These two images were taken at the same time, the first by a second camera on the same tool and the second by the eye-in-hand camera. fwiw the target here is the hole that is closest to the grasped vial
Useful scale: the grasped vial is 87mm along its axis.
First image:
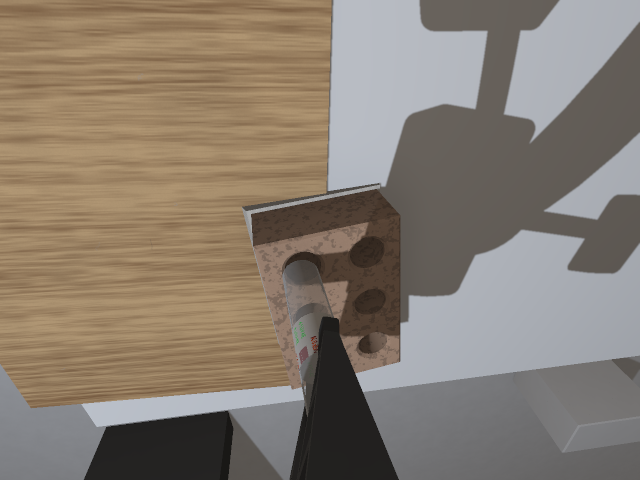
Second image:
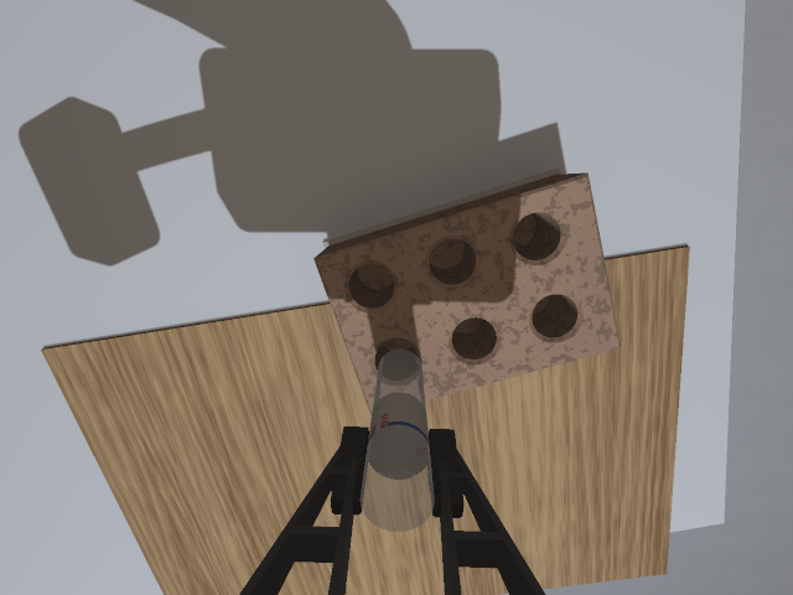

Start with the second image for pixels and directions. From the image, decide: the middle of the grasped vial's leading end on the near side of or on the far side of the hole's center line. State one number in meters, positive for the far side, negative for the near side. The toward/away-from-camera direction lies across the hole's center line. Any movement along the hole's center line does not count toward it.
0.0019
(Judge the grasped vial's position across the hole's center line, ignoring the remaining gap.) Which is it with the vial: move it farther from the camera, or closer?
Move it closer to the camera, 1.9 mm.
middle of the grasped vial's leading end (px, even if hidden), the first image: [300, 274]
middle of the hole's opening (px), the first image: [303, 269]
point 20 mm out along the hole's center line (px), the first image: [309, 291]
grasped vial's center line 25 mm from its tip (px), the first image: [307, 303]
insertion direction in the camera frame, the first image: [-0.20, -0.50, 0.84]
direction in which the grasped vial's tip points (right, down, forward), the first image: [-0.20, -0.50, 0.84]
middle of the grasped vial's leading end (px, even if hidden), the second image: [400, 368]
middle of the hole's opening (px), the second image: [396, 362]
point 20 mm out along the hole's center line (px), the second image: [395, 381]
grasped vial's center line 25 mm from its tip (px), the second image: [399, 393]
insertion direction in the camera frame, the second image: [0.02, -0.26, 0.97]
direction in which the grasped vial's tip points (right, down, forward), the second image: [0.02, -0.26, 0.97]
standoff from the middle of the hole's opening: 0.0024 m
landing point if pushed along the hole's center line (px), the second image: [400, 366]
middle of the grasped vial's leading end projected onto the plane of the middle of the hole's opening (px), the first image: [299, 271]
